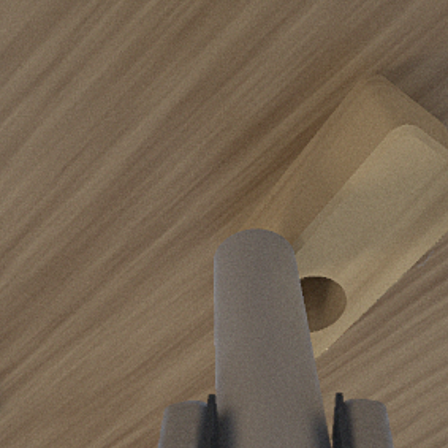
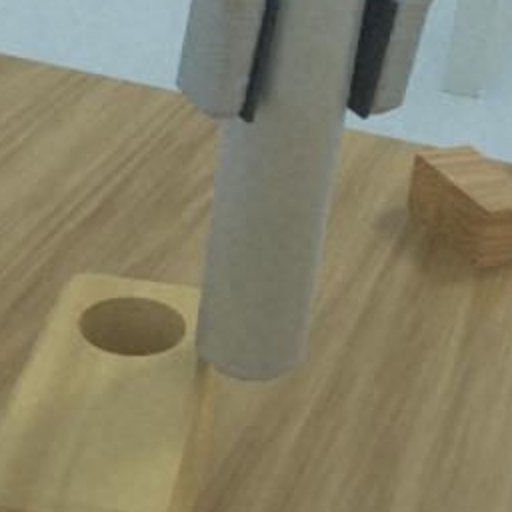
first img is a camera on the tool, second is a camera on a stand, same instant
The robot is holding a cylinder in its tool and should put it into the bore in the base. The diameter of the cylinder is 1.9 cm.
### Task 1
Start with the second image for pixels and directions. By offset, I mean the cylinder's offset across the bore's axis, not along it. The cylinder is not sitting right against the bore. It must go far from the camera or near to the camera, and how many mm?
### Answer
Far from the camera, by 8 mm.
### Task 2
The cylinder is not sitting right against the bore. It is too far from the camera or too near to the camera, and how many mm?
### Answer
Too near to the camera, by 8 mm.
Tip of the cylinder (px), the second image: [247, 356]
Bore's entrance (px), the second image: [132, 325]
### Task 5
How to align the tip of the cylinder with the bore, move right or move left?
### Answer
Left
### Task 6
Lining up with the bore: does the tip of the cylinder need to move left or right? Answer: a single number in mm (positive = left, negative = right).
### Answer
21
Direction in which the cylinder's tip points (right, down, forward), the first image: [-0.11, -0.65, 0.75]
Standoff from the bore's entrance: 1 mm
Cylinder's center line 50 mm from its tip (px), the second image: [287, 88]
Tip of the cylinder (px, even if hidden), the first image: [254, 257]
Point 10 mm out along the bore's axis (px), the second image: [134, 277]
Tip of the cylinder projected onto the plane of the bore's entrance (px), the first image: [253, 255]
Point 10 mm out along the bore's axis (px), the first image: [316, 332]
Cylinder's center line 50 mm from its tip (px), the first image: [272, 432]
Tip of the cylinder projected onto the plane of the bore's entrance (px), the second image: [247, 360]
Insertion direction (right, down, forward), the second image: [-0.05, 0.87, 0.49]
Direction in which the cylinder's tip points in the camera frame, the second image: [-0.09, 0.87, 0.48]
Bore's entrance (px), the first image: [309, 305]
